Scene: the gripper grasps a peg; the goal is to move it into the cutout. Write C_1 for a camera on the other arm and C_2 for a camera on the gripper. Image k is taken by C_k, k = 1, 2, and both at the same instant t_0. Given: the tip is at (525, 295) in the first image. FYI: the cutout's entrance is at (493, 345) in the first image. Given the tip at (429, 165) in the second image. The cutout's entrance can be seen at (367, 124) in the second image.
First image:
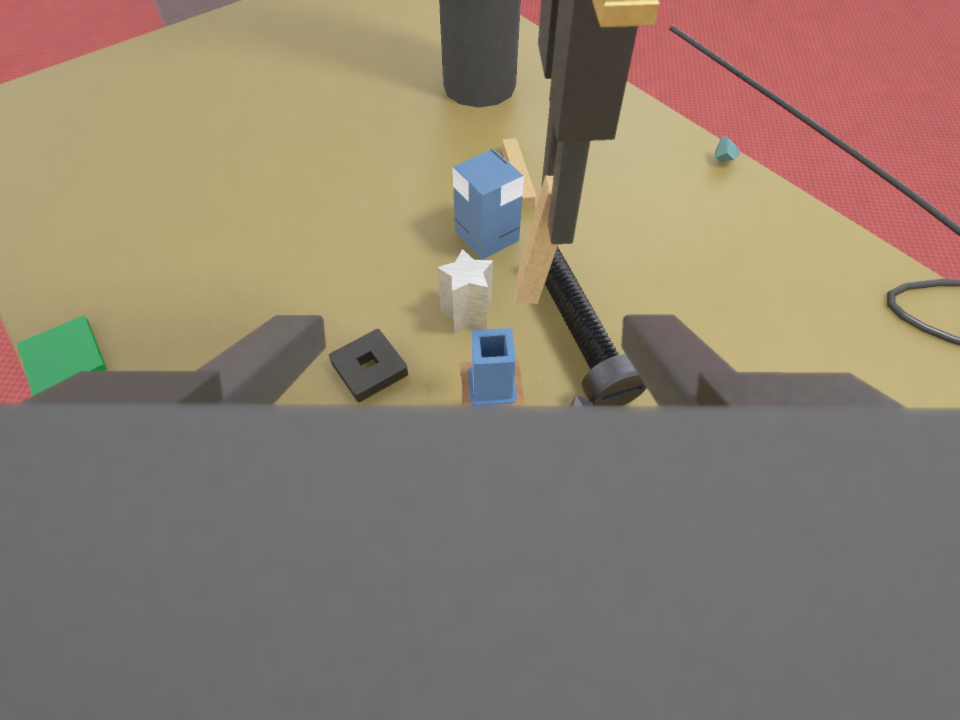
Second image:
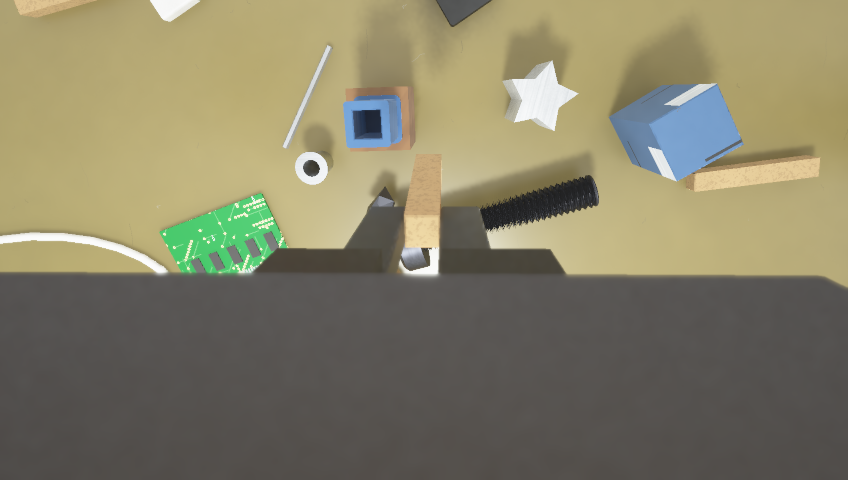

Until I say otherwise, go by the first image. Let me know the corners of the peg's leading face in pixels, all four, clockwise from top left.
(514, 287), (534, 288), (536, 303), (516, 302)
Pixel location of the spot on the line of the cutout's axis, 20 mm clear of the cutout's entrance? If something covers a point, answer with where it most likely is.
(494, 320)
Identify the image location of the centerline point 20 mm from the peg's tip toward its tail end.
(533, 268)
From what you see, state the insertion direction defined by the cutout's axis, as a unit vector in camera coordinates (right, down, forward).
[0.01, 0.56, 0.83]
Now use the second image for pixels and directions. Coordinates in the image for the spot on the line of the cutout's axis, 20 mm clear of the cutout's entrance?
(359, 127)
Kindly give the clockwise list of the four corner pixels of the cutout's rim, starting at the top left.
(352, 110), (380, 109), (381, 138), (354, 139)
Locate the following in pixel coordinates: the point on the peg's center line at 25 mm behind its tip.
(427, 184)
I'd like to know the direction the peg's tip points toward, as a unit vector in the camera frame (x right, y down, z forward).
[0.04, -0.44, 0.90]
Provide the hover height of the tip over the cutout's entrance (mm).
3.8
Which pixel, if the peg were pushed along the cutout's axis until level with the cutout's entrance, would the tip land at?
(429, 164)
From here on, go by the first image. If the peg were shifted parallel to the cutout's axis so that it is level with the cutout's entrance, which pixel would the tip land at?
(524, 300)
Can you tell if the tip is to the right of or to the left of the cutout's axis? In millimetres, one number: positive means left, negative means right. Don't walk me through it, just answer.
-14.3
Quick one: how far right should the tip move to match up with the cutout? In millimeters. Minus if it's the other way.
-14.3
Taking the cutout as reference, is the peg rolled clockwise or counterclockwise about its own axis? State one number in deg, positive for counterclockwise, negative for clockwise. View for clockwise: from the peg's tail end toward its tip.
-1
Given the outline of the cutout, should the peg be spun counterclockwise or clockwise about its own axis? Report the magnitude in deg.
1° counterclockwise
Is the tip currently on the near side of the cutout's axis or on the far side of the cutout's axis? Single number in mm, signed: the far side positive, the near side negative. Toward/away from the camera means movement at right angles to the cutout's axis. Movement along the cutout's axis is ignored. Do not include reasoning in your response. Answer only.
30.0
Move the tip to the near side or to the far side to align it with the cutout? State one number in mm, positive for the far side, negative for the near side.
-30.0
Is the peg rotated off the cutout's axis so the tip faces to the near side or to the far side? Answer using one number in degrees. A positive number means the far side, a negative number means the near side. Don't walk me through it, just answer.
-1
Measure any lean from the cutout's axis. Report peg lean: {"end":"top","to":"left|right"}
{"end":"top","to":"right"}
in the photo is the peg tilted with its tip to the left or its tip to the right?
left
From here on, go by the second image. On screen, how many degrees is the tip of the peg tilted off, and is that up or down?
8°, up
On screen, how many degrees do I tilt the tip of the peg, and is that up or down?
8°, down
